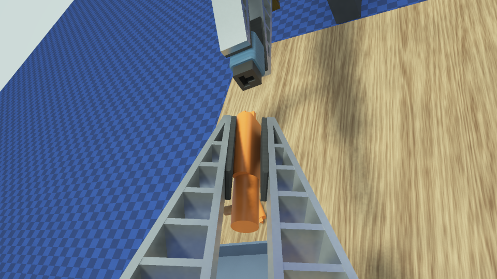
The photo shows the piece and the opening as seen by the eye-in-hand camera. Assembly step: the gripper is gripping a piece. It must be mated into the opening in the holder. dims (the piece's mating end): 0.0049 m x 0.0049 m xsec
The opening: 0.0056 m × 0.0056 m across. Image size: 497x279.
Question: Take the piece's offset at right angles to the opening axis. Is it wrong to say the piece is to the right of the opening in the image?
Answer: No
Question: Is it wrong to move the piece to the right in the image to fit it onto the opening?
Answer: Yes
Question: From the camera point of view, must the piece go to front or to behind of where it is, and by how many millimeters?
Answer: To front, 6.2 mm
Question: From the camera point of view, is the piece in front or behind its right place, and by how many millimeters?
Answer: Behind, 6.2 mm
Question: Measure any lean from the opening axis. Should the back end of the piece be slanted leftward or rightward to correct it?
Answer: It should be slanted rightward.
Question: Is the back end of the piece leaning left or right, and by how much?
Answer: Left, 2°
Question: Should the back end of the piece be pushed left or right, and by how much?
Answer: Right, 2°
